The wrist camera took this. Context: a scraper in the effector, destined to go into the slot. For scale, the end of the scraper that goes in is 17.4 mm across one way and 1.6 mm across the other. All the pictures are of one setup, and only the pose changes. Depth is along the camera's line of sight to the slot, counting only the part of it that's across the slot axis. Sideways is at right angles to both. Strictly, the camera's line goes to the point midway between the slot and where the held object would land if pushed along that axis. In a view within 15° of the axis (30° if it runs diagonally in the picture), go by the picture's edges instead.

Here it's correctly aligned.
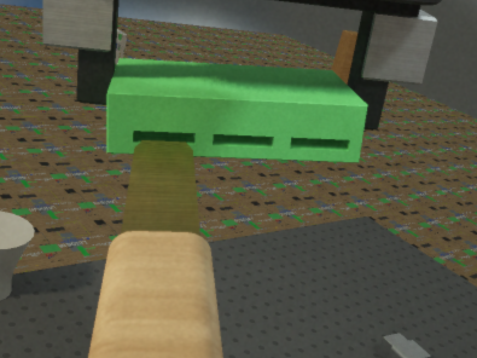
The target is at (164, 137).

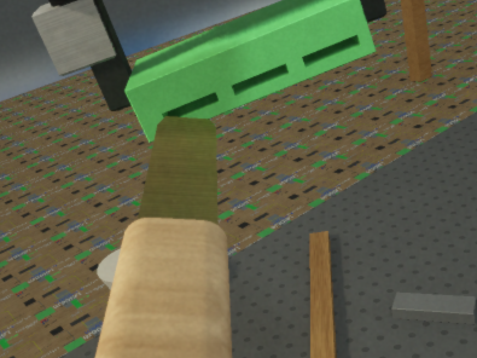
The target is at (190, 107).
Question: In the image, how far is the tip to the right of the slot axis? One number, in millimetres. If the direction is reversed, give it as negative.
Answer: -0.9

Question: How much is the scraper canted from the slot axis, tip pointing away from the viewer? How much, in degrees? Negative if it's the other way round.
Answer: -4

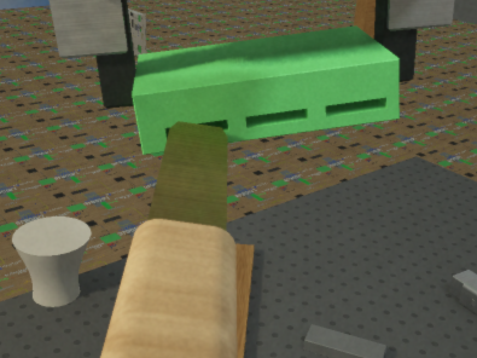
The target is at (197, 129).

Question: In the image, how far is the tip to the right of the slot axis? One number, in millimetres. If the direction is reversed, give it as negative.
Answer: +1.0

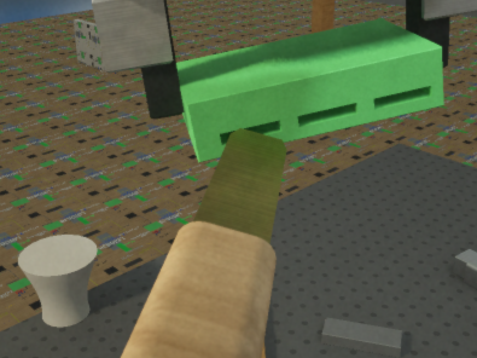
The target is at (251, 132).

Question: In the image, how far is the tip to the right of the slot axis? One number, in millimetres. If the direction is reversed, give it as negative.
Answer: +2.2

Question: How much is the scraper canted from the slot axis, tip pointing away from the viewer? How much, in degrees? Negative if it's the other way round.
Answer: +10

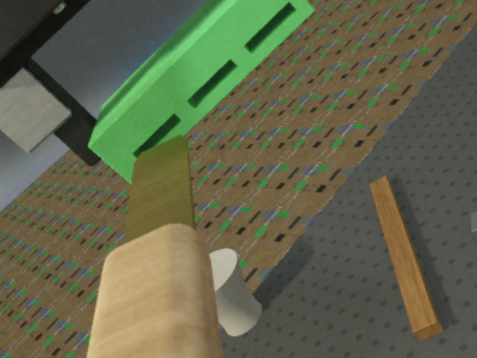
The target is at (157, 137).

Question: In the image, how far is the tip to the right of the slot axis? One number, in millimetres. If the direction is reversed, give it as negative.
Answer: +1.4

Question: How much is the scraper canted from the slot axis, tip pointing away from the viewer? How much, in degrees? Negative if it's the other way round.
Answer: 0

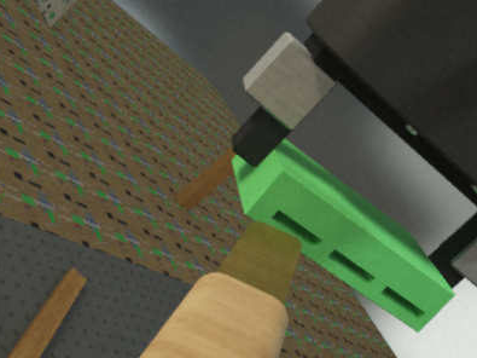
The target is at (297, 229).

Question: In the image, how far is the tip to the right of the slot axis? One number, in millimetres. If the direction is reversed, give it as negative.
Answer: -5.9

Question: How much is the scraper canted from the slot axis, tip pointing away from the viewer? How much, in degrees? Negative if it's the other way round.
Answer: +18

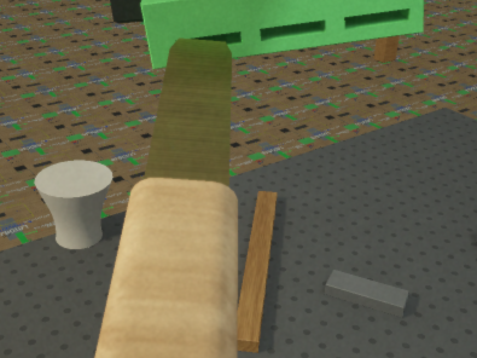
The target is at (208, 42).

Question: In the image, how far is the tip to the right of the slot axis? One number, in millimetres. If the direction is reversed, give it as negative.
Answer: -2.0

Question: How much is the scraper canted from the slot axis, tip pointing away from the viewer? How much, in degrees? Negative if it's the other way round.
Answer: -9

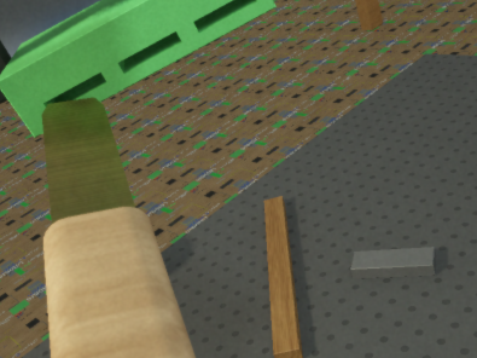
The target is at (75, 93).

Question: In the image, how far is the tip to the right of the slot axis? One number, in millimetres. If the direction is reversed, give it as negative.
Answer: -0.5

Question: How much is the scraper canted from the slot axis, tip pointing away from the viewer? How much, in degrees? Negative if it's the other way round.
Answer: -2
